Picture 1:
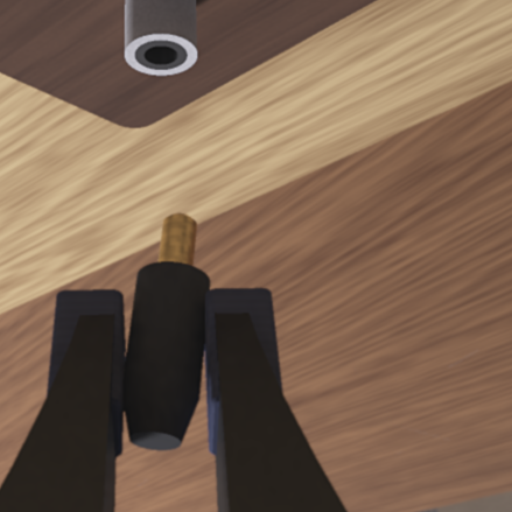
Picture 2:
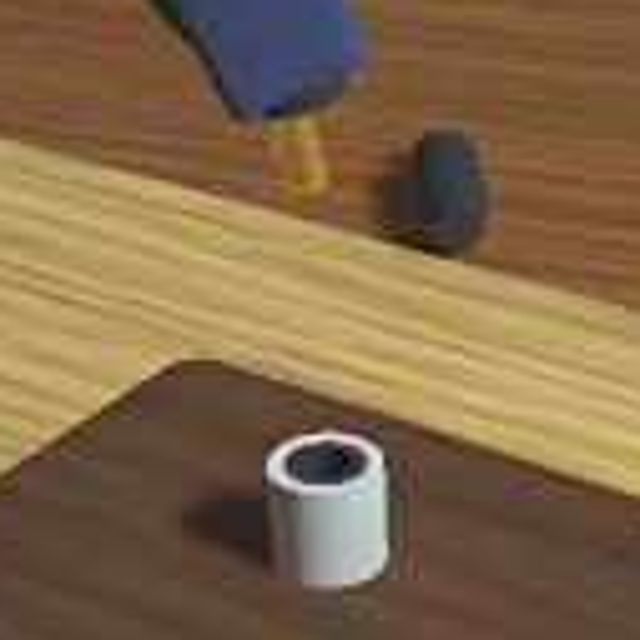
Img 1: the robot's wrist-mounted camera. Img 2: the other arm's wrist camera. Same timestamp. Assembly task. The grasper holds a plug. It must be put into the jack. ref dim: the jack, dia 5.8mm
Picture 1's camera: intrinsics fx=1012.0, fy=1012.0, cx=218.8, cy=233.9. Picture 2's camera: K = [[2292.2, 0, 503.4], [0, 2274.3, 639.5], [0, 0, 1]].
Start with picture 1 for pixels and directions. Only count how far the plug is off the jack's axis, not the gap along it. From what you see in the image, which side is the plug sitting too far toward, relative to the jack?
The right

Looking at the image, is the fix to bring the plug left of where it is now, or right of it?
The fix is to bring it left.

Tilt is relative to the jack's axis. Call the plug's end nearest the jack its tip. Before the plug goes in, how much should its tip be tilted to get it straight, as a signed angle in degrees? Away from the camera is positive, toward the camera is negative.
-7°

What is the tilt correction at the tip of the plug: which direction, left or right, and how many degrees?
Left, 6°
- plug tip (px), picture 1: [180, 219]
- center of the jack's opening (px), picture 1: [161, 55]
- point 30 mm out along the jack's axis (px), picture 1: [162, 213]
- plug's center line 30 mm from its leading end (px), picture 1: [160, 395]
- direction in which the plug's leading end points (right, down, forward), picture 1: [0.08, -0.85, 0.52]
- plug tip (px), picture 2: [307, 184]
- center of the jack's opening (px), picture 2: [325, 463]
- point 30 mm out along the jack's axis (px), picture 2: [312, 206]
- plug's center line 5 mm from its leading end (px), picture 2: [299, 141]
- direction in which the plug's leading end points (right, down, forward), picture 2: [0.10, 0.72, 0.69]
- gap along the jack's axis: 31.1 mm
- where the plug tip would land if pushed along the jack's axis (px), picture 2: [321, 449]
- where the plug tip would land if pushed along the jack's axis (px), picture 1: [178, 55]

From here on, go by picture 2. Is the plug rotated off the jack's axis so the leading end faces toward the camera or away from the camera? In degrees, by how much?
away, 7°

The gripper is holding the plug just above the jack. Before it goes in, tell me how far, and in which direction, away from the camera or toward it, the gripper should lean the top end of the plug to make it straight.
7 degrees, away from the camera

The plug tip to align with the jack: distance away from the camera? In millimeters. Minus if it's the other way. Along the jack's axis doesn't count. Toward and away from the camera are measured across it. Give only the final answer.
-2.9

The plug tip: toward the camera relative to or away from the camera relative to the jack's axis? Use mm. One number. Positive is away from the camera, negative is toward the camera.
+2.9
